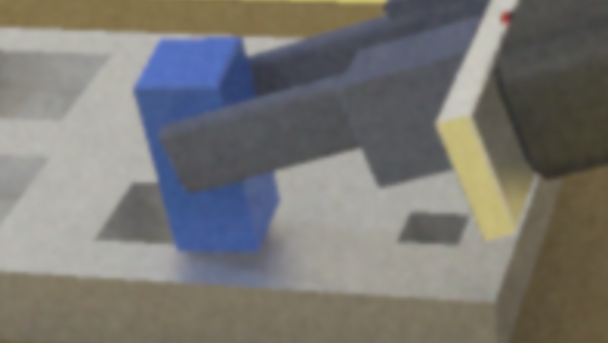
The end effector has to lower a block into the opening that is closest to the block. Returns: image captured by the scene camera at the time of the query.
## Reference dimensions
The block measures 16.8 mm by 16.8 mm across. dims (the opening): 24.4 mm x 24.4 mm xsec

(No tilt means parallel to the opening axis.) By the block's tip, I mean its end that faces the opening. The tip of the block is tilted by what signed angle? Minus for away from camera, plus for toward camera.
-5.0°
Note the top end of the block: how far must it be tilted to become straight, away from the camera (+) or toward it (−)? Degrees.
5.0°
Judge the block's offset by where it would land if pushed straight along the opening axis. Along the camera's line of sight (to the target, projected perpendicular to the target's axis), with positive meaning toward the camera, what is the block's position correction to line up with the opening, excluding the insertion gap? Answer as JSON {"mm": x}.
{"mm": -12.5}
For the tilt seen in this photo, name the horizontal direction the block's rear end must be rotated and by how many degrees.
Right, 6.2°
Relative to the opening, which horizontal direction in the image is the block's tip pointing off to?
Right
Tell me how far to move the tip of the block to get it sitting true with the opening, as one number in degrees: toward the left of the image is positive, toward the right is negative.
6.2°
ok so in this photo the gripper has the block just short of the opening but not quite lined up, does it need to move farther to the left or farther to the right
farther to the left
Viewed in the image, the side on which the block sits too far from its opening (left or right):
Right
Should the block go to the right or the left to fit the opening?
It should go to the left.
